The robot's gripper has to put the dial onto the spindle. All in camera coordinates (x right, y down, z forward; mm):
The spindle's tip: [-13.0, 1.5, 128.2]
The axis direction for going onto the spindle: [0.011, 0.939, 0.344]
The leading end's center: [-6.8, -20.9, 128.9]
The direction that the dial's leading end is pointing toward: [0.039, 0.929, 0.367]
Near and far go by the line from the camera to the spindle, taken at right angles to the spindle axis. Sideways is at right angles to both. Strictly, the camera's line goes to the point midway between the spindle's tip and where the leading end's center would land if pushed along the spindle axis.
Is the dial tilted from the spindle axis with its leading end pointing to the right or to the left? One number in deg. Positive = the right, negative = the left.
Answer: 2
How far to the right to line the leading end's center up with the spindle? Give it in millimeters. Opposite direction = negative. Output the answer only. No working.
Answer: -7.1
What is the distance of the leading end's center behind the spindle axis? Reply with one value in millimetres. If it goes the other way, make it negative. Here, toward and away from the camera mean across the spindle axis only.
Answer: 7.7
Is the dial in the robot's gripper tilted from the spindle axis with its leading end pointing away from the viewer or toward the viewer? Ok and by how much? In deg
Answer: 1° away
